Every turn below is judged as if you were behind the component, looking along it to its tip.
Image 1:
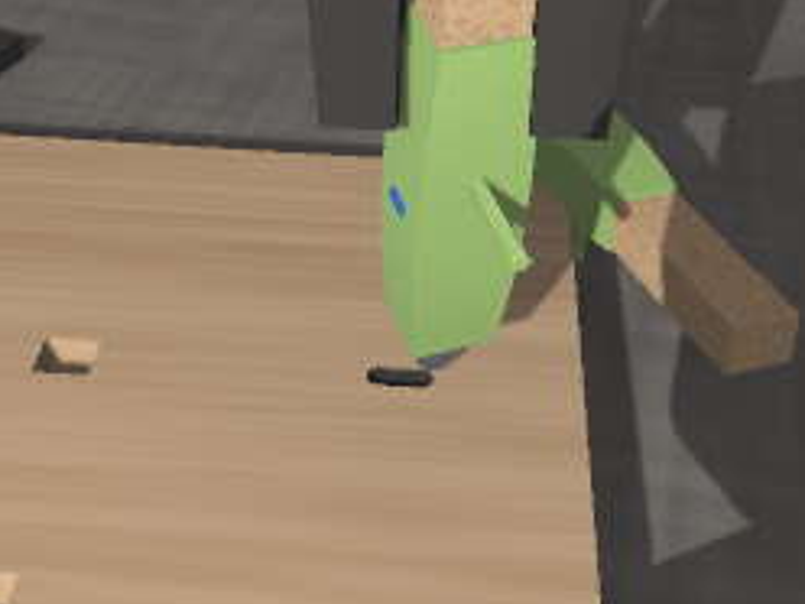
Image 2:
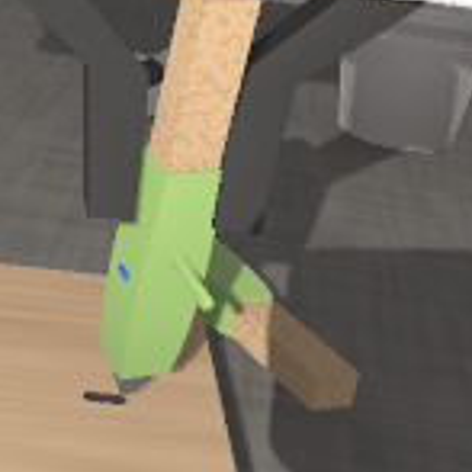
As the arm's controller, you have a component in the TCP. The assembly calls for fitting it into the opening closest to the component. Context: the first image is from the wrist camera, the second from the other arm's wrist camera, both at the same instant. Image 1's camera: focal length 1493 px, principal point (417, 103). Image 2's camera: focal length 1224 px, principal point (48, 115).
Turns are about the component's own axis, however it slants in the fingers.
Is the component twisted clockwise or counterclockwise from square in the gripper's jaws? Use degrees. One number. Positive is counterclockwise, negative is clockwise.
23
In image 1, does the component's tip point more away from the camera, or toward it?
Away
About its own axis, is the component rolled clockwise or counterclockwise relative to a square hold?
Counterclockwise
